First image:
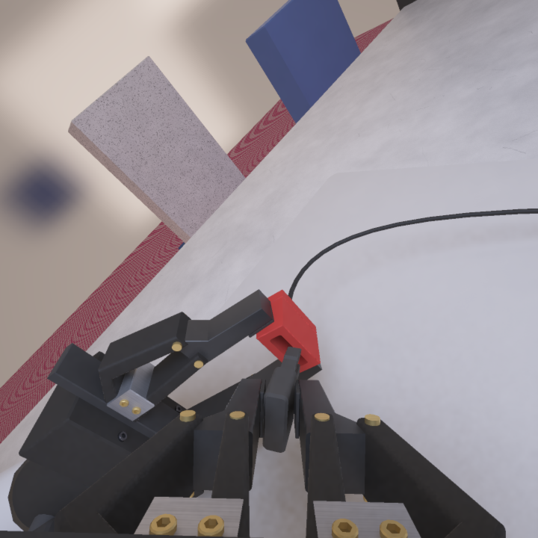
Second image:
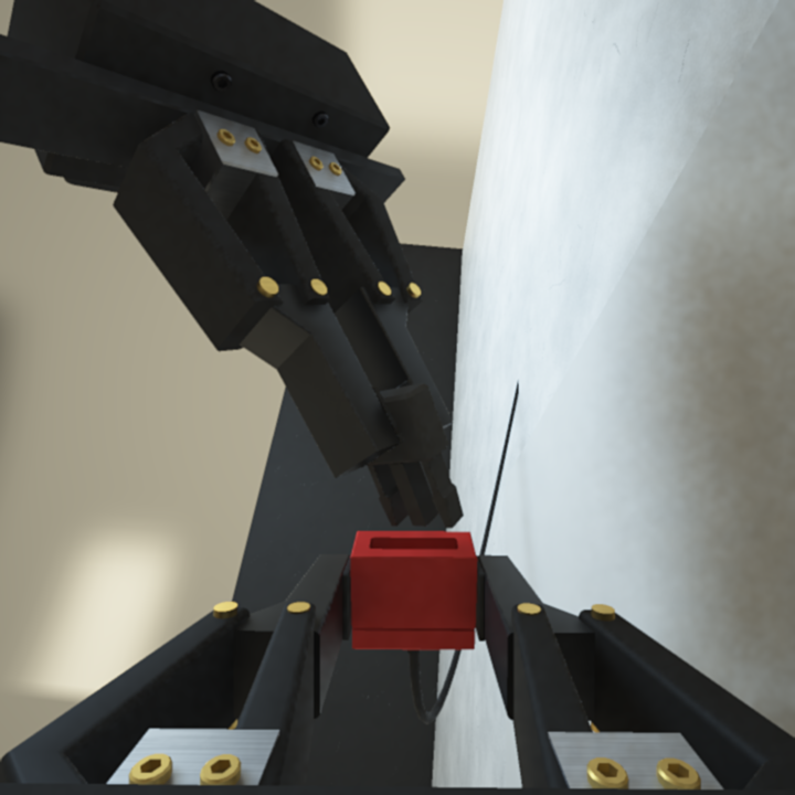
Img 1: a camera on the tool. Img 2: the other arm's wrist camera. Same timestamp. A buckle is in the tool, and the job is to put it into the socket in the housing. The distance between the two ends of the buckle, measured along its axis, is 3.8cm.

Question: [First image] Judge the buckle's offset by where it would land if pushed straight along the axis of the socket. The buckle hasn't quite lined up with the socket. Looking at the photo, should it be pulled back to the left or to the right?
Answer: It should be pulled back to the left.
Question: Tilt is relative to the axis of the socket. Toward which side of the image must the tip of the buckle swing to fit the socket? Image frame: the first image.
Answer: Left
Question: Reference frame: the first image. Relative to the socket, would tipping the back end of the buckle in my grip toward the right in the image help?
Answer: Yes
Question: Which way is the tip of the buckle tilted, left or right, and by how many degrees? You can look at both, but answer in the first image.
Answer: Right, 13 degrees
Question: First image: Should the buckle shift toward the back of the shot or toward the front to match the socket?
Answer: Toward the front
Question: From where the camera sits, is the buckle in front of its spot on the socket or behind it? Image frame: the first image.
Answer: behind
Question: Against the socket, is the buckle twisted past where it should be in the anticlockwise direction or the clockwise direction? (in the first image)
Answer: clockwise
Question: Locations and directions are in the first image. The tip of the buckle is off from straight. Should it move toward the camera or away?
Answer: toward
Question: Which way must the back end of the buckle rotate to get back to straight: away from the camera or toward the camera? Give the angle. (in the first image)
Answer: Away from the camera, 15°
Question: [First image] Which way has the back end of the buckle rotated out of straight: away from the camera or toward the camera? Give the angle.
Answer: Toward the camera, 15°
